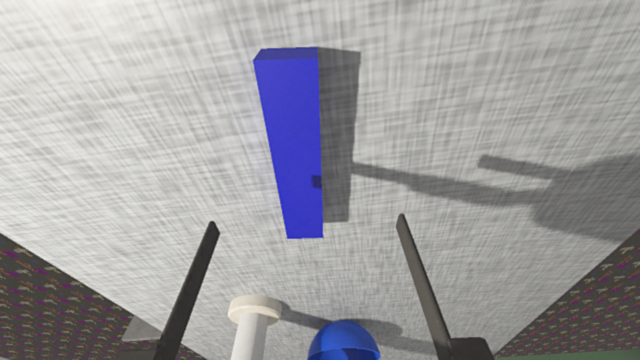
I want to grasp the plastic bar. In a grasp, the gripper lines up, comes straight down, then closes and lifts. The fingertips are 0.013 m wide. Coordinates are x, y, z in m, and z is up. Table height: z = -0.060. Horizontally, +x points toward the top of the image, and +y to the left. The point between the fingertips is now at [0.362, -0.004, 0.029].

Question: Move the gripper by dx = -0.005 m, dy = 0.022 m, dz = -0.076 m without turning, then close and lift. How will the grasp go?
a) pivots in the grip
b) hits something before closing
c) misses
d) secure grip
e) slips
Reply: d
